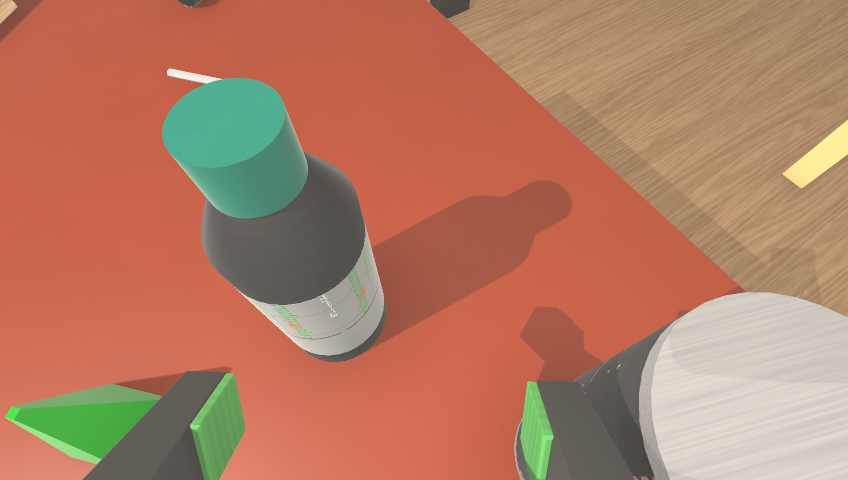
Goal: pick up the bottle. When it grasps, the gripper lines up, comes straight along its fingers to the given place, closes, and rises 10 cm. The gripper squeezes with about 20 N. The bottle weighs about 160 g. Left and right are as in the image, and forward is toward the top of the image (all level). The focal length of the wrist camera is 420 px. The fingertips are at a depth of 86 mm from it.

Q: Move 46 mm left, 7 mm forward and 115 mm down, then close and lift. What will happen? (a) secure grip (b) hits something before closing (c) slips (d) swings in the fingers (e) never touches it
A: e

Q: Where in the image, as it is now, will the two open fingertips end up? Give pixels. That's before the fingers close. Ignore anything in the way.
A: (242, 419) and (368, 423)

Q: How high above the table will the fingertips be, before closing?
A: 7 mm

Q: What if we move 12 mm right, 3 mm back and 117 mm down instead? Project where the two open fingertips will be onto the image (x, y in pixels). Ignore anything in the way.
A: (370, 443) and (499, 447)

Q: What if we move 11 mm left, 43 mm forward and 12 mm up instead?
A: (211, 195) and (462, 199)

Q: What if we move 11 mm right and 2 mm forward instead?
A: (296, 393) and (576, 401)
